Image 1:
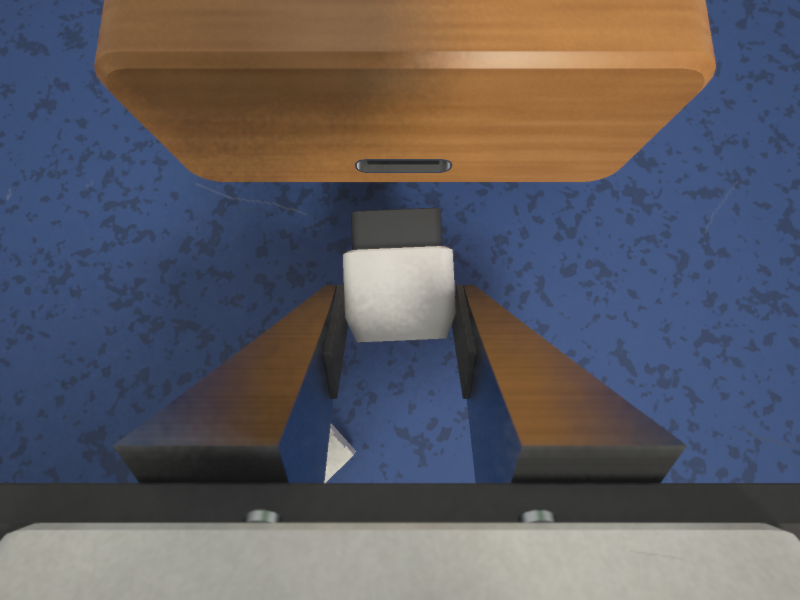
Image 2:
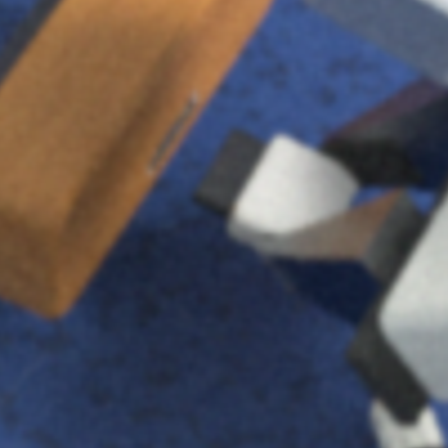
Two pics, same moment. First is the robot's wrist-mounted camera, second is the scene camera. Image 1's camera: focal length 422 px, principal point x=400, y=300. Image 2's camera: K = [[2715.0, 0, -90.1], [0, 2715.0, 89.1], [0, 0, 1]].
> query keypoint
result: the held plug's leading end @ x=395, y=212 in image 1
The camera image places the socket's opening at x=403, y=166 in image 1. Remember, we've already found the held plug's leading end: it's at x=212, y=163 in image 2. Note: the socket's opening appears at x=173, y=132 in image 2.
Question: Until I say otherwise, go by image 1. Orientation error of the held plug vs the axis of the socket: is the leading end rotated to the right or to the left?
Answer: Left

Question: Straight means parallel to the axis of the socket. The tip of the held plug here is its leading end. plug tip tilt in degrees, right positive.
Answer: -3

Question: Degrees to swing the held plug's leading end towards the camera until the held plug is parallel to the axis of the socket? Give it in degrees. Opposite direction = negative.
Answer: -6

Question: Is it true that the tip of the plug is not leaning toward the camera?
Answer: No

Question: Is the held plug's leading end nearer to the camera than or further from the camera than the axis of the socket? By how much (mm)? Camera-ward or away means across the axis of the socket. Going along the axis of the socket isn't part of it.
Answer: Further, 2.2 mm

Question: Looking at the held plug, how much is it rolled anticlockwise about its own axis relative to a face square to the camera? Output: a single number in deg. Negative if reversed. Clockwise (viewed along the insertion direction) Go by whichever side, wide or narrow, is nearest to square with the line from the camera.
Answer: 0
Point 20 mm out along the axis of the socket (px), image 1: x=403, y=243
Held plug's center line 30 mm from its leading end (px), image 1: x=401, y=333
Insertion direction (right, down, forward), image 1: [0.00, -0.98, 0.19]
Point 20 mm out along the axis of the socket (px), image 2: x=251, y=168
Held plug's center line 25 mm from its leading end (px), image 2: x=311, y=212
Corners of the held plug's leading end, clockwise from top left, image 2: x=234, y=123, x=231, y=134, x=190, y=205, x=193, y=194
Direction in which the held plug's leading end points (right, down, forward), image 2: [-0.87, -0.43, 0.22]
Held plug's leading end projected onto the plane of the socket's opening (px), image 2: x=169, y=144
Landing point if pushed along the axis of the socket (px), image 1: x=395, y=170
